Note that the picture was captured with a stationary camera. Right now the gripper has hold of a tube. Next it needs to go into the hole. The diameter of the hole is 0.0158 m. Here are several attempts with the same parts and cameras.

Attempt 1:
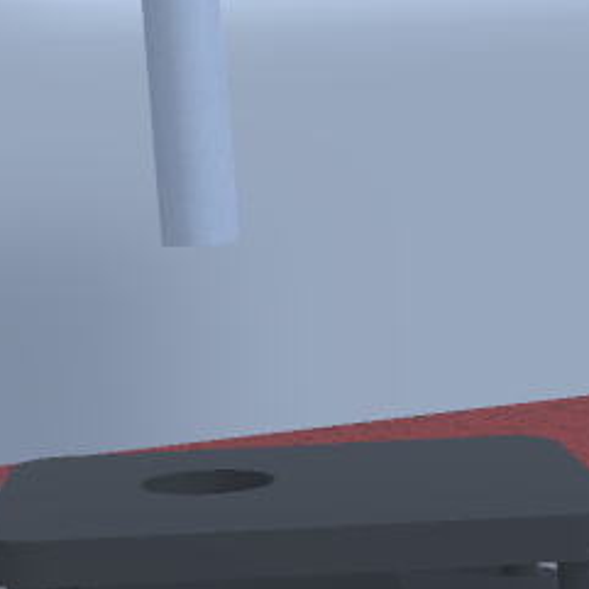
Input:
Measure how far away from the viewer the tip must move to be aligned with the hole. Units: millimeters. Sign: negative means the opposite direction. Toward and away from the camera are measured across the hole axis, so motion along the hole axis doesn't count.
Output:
4.0
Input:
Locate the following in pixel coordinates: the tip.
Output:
(200, 241)
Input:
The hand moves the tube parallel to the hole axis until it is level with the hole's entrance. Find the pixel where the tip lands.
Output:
(211, 487)

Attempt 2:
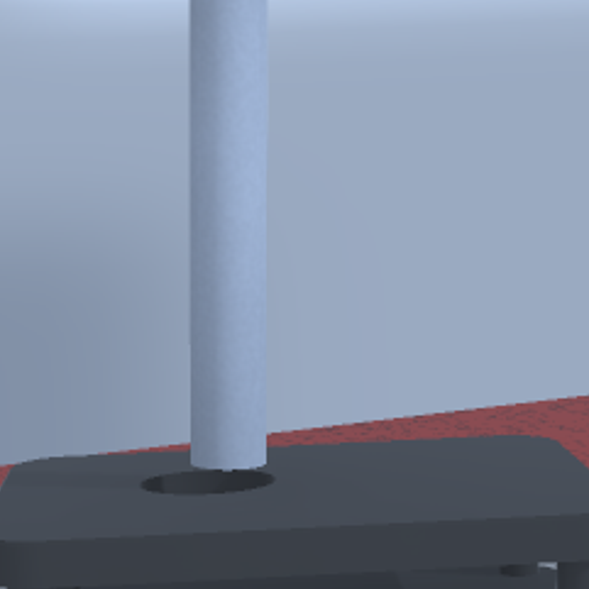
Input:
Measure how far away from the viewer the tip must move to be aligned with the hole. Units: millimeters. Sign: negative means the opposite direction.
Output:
2.2
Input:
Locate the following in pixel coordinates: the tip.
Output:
(228, 462)
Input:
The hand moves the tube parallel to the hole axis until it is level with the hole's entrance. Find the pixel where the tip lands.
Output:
(229, 484)

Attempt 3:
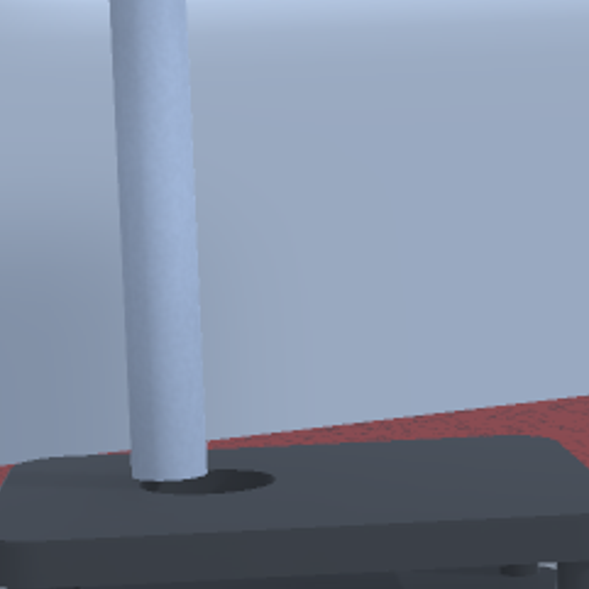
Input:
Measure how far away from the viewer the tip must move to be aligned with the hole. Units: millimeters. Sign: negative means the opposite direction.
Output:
-0.5
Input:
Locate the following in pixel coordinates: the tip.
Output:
(169, 474)
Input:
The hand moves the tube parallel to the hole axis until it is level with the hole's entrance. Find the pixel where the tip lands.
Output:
(169, 482)

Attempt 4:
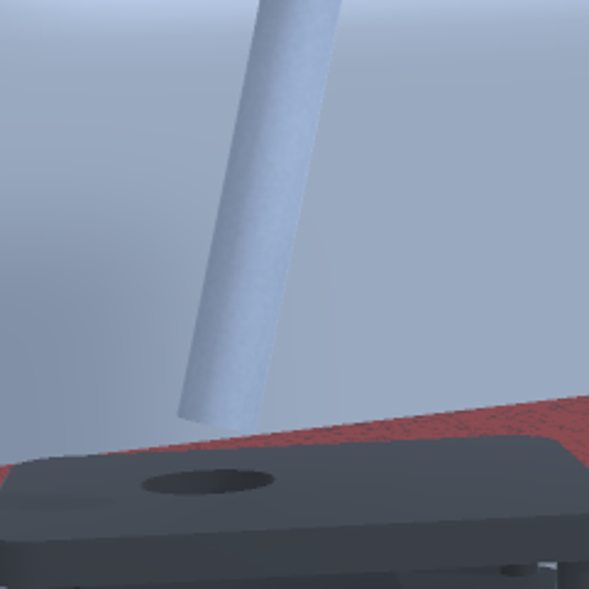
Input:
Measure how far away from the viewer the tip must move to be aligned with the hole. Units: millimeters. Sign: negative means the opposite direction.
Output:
16.4
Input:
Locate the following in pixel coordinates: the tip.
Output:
(216, 423)
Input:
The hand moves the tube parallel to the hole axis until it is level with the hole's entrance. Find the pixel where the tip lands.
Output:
(220, 508)

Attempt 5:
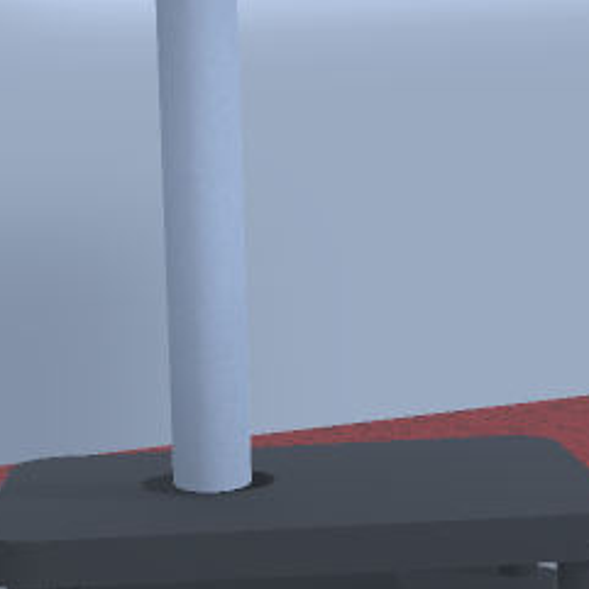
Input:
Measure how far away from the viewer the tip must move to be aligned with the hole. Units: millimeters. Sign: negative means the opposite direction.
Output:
7.6
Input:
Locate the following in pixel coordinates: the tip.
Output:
(212, 480)
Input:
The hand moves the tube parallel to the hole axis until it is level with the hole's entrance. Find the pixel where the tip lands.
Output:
(213, 493)

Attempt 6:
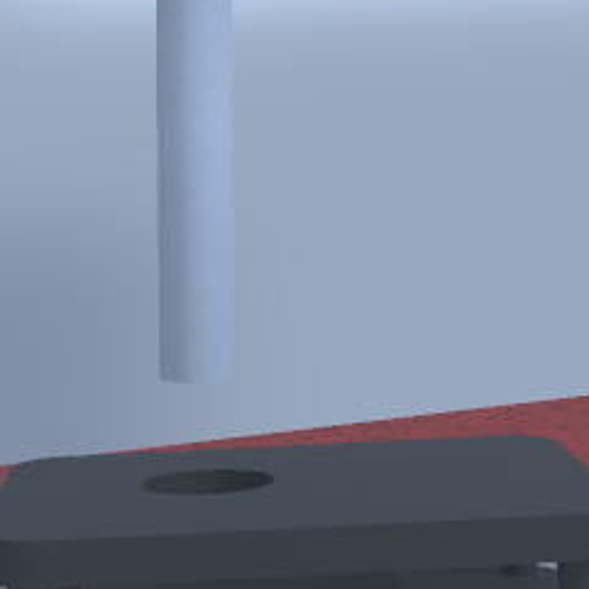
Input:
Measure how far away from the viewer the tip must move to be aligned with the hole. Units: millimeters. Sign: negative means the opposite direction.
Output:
-4.6
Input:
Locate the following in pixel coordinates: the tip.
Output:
(196, 377)
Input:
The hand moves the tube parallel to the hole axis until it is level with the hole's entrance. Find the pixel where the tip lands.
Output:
(200, 475)

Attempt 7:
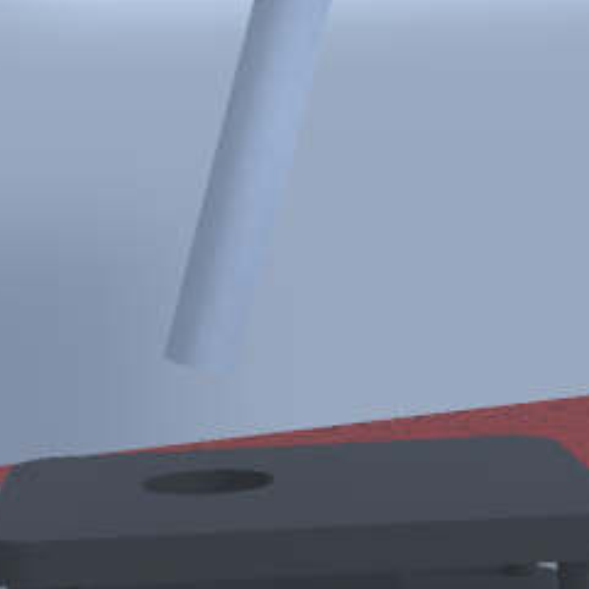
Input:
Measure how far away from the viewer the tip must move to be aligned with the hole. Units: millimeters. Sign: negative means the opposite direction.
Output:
-2.0
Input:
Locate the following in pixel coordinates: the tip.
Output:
(199, 365)
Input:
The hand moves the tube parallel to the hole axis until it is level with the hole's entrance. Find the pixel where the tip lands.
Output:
(204, 478)

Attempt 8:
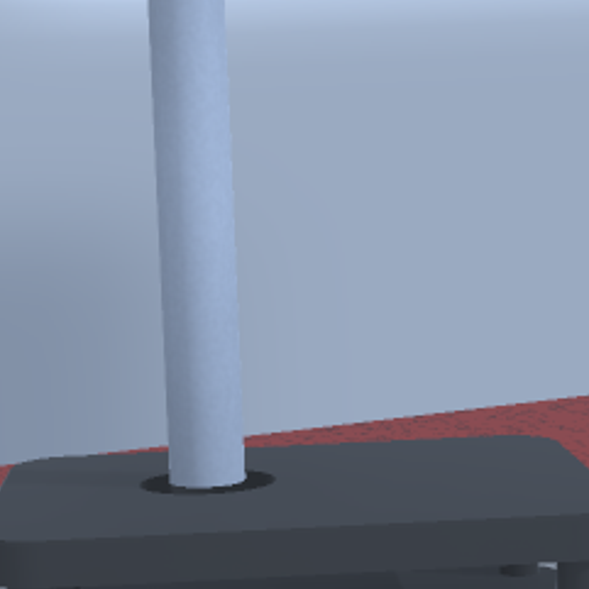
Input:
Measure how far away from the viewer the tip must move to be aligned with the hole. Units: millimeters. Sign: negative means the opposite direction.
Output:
0.0
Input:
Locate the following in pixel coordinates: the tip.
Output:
(207, 480)
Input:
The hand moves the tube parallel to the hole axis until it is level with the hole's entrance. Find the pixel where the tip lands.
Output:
(207, 481)
